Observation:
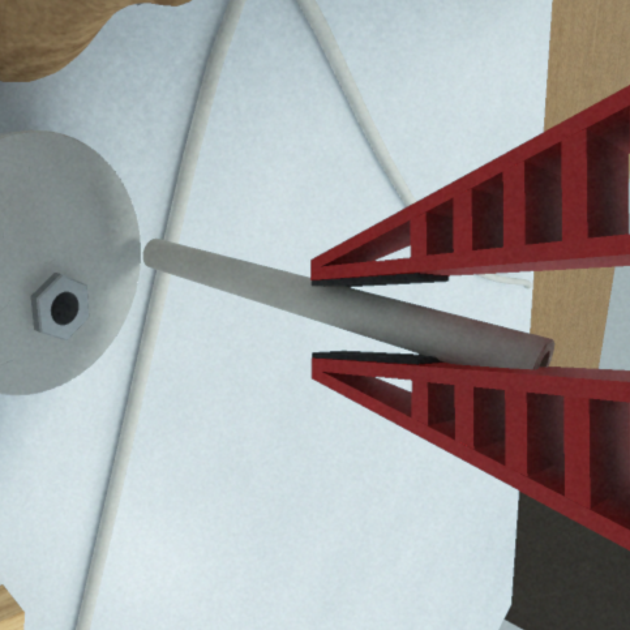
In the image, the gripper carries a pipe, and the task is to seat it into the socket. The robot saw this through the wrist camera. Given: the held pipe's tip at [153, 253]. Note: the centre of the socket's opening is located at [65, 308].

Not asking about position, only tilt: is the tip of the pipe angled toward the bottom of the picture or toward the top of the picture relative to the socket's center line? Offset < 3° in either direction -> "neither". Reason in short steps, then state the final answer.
Tip at [153, 253]
50 mm back along its center line: [370, 315]
If it were straight, that would be at [376, 293]
The difference has a component of 22.3 px toward the bottom of the picture
At about 6.4 px/mm, that's 22.3 / 6.4 = 3.5 mm
Its back end leans asin(3.5 / 50) = 4° that way, so its tip points toward the top of the picture
=> up
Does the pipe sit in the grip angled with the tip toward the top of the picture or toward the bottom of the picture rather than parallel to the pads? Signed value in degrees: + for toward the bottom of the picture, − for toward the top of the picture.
-17
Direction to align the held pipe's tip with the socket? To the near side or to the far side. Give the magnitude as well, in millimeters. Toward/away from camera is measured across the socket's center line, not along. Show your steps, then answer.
Tip at [153, 253], socket at [65, 308]
Gap along the axis ≈ 3.1 mm
Pushed straight in, it lands at [144, 251]
Its miss has a component of 62.4 px to the far side
Scale that way ≈ 3.38 px/mm
Offset = 62.4 / 3.38 = 18.5 mm
=> near side, 18.5 mm
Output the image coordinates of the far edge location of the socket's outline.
[78, 311]
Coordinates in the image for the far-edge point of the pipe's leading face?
[163, 256]
